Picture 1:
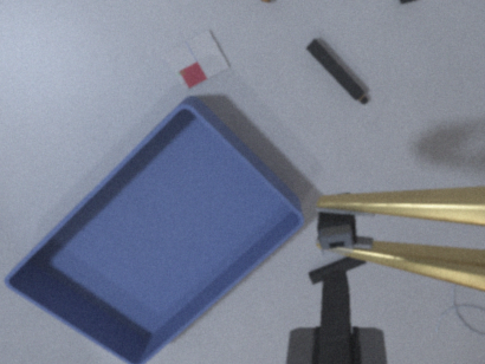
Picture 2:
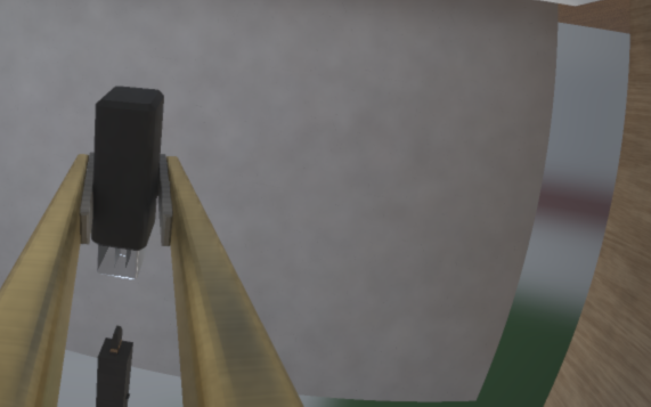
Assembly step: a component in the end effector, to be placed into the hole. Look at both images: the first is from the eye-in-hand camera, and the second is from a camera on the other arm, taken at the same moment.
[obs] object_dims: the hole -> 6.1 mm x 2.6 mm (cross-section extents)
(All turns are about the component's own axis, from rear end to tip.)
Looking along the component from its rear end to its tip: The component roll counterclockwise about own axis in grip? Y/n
yes

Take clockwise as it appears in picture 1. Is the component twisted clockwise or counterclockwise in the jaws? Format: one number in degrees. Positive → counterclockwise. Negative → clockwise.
9
